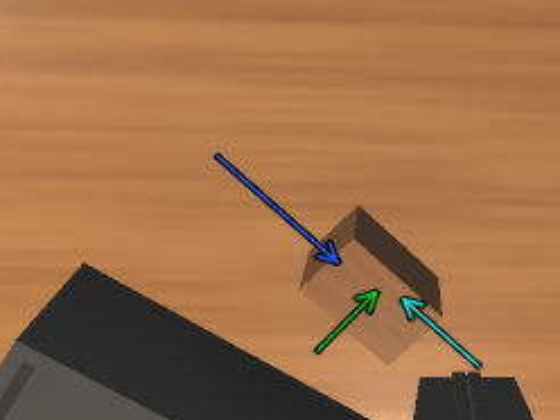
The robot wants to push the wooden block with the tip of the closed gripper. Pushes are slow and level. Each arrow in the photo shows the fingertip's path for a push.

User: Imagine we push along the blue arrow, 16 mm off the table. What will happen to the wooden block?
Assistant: It slides along with almost no turn.
